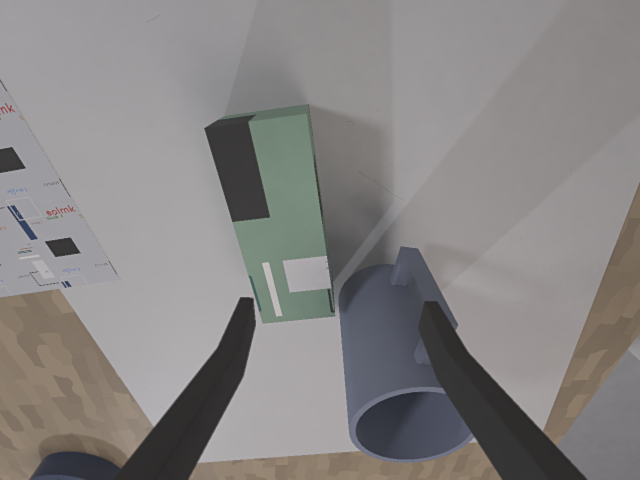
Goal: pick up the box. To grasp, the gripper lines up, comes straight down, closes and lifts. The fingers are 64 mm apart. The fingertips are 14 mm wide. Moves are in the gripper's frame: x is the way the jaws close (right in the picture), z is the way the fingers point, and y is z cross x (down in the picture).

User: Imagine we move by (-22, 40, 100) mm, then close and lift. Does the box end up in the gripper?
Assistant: Yes

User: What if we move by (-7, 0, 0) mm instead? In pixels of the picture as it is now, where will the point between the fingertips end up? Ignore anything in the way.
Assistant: (321, 312)

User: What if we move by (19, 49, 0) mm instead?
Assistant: (372, 393)

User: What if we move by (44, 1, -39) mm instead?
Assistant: (501, 414)

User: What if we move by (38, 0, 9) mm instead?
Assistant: (430, 300)
